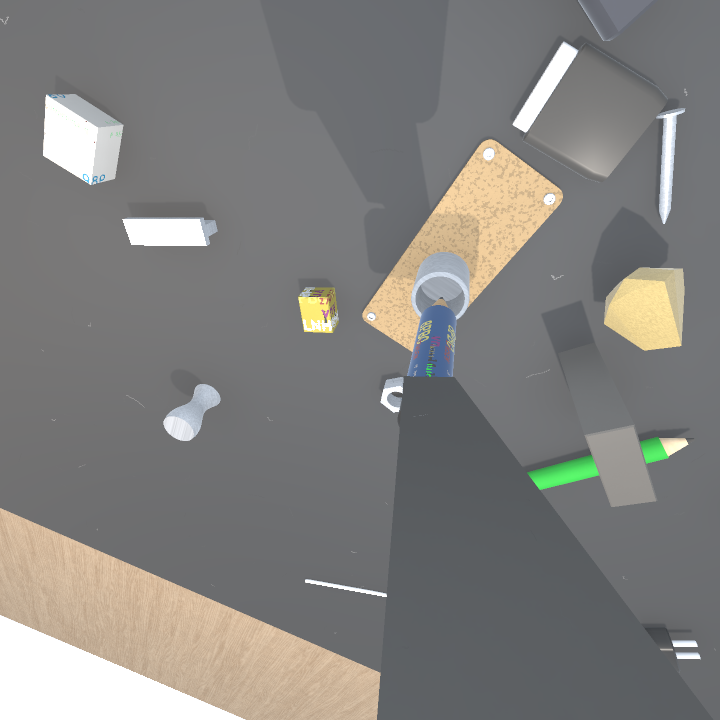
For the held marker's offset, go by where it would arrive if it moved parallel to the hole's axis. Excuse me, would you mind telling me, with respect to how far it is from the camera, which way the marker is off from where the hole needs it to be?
Too near the camera

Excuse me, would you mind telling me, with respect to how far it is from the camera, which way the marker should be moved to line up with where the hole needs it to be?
Farther from the camera

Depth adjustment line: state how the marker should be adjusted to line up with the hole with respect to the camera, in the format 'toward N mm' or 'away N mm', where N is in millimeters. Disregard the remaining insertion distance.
away 1.2 mm

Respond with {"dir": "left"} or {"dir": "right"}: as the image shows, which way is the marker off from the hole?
{"dir": "right"}
